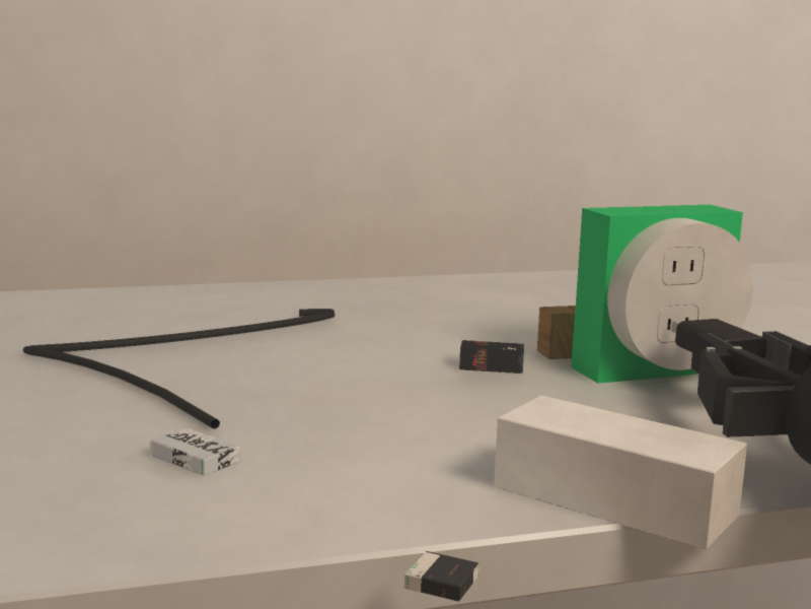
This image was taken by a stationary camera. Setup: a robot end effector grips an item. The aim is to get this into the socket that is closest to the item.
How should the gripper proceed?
It's lined up and straight, so push it straight in.
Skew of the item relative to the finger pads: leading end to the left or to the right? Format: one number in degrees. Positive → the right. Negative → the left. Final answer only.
-10
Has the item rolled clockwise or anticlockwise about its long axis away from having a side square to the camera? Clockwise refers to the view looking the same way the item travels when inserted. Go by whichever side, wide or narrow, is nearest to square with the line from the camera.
anticlockwise
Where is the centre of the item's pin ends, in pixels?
(681, 325)
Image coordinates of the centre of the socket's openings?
(677, 323)
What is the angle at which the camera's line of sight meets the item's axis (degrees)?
38 degrees
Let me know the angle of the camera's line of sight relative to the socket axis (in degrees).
38 degrees
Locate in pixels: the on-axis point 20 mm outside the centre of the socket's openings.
(697, 331)
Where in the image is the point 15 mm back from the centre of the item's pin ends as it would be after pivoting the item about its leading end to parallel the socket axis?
(695, 331)
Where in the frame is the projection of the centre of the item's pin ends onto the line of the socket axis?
(681, 324)
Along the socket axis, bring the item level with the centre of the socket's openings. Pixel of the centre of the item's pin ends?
(677, 324)
